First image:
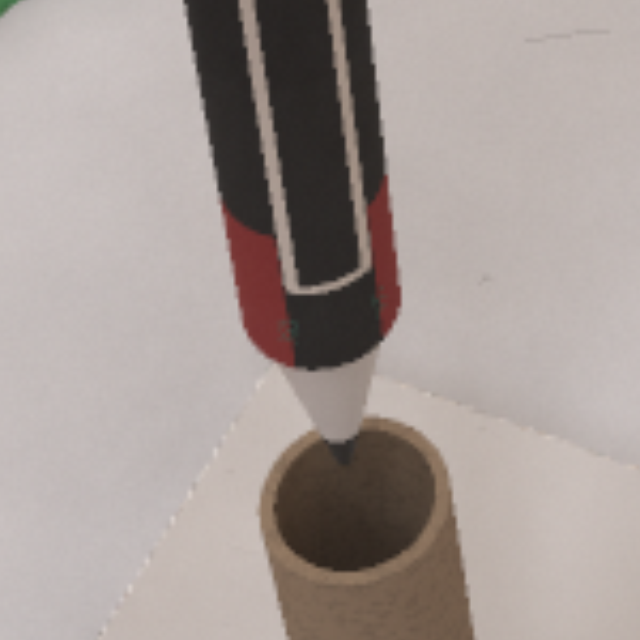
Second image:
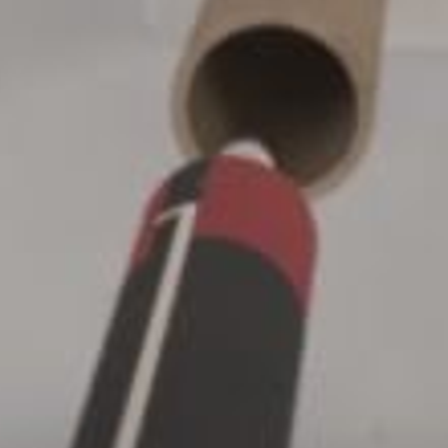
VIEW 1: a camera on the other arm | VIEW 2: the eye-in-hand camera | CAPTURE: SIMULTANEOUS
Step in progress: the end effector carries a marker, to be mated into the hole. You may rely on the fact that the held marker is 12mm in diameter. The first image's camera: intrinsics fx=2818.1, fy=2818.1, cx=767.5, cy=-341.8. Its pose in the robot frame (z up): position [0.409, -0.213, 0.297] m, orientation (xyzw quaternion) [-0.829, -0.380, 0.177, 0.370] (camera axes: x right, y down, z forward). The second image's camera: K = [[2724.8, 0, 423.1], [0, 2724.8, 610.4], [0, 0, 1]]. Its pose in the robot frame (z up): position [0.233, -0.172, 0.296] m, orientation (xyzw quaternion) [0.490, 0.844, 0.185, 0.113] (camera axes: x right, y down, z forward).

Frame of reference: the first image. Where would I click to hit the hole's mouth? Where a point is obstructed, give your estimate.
(355, 498)

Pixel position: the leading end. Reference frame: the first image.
(344, 459)

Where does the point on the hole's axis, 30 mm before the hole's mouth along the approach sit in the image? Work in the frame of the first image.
(311, 282)

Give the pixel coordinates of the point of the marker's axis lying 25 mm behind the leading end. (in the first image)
(317, 277)

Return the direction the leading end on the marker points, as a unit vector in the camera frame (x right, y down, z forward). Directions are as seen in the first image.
[-0.02, 0.74, 0.67]

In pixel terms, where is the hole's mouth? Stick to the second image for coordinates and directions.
(272, 109)

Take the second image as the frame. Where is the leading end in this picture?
(251, 143)

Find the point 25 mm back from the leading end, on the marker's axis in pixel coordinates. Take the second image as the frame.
(225, 256)

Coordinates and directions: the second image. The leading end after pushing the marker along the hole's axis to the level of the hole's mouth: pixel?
(258, 116)

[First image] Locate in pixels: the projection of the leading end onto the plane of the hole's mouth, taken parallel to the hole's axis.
(354, 512)

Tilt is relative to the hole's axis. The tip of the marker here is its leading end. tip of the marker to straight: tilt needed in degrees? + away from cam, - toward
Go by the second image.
+2°

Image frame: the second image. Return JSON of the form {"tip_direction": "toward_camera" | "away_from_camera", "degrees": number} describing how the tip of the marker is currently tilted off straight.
{"tip_direction": "toward_camera", "degrees": 2}

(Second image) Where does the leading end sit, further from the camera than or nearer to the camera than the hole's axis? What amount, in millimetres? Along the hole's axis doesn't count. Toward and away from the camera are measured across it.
0.8 mm further

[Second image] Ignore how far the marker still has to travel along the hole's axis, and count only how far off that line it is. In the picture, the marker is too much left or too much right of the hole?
Too much left

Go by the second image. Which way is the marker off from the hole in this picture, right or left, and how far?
Left, 1.0 mm
